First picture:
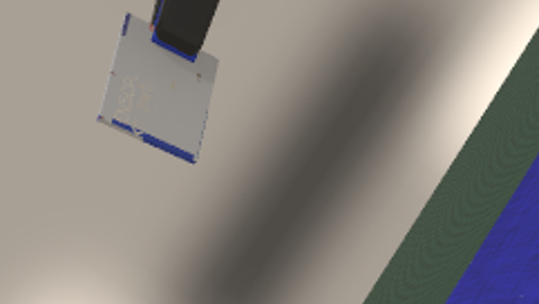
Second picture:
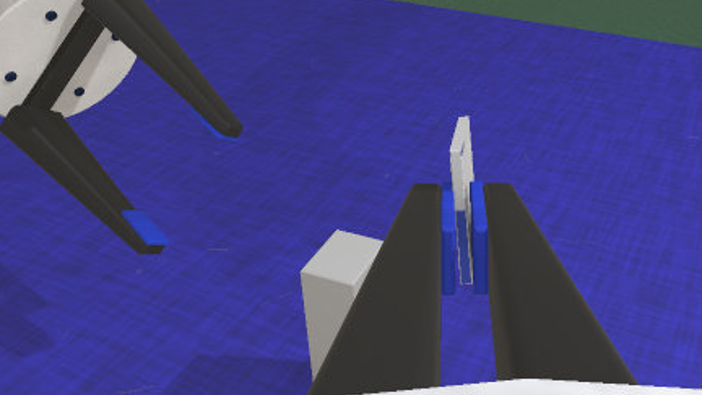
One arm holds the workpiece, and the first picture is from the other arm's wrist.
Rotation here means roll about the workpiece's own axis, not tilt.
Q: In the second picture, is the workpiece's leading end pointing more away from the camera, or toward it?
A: Away

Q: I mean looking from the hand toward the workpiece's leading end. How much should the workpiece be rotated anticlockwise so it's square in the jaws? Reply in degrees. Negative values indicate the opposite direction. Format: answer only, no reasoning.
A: -4

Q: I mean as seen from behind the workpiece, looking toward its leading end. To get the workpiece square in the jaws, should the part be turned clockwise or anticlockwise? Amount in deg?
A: Clockwise, 4°

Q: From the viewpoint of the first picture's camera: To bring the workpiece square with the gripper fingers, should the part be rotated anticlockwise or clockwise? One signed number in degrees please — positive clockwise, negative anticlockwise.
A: -4
